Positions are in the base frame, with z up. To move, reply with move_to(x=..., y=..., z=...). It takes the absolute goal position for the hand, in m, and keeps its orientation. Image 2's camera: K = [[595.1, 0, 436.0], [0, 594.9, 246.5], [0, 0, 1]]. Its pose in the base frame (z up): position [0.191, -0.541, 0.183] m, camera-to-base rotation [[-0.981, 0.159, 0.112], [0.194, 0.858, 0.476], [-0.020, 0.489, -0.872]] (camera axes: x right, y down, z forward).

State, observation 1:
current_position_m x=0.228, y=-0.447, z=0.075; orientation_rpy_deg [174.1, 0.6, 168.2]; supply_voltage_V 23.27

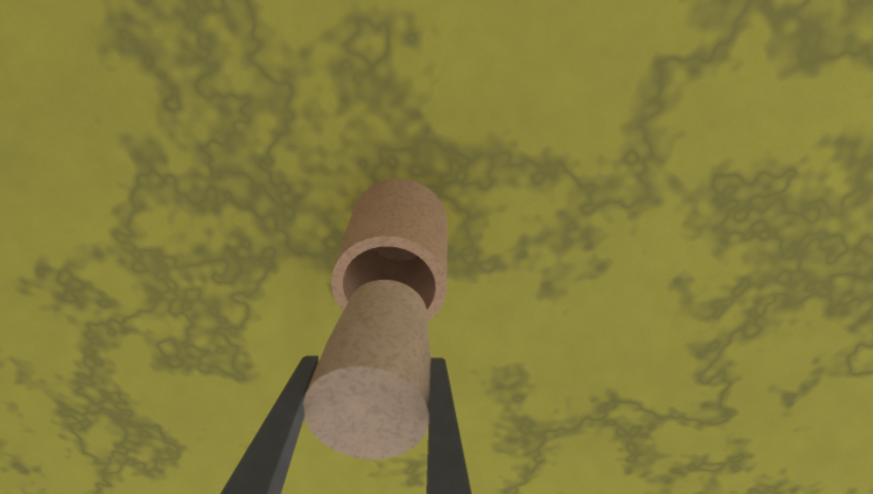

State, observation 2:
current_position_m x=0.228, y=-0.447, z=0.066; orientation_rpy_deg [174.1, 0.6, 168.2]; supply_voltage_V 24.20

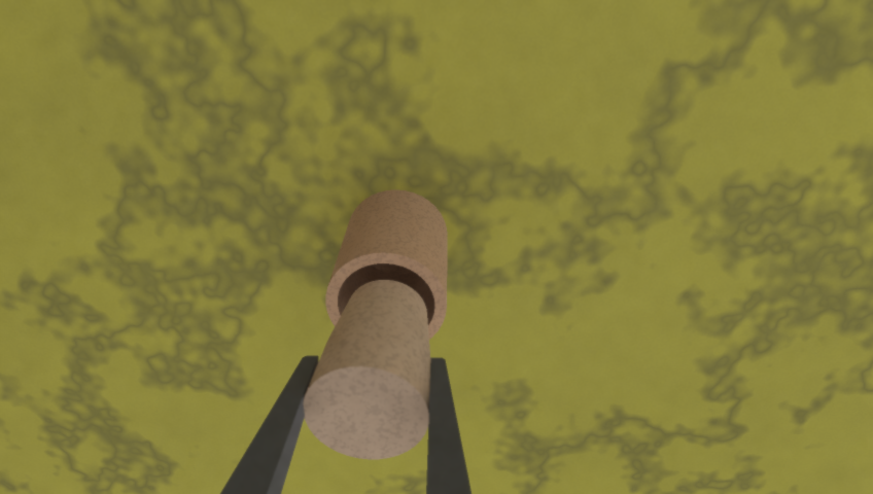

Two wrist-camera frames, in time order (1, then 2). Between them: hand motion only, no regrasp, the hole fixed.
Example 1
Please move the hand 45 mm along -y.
move_to(x=0.228, y=-0.492, z=0.066)
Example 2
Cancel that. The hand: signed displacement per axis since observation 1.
x=0.000, y=0.000, z=-0.009
